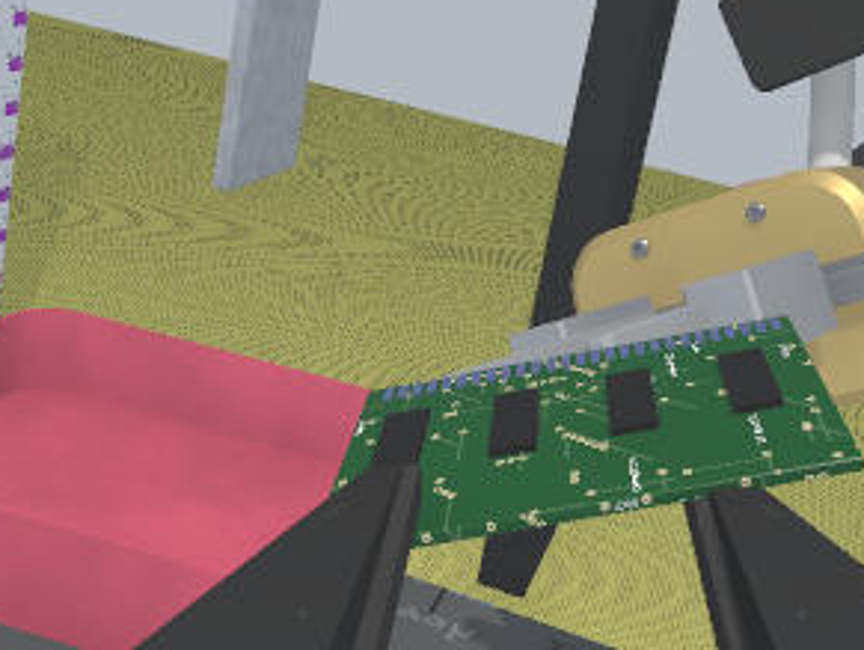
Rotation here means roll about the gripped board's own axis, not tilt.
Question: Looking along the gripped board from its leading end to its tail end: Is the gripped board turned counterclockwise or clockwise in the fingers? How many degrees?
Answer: 11.3° clockwise
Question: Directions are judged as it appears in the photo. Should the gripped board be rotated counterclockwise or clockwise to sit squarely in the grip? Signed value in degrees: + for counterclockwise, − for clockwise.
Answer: -11.3
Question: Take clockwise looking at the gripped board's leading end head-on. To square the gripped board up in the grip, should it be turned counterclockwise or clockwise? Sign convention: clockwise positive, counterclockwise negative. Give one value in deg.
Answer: -11.3
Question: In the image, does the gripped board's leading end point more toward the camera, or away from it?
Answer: away
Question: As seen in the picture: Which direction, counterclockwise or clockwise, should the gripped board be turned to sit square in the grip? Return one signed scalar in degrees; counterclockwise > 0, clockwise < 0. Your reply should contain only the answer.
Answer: -11.3
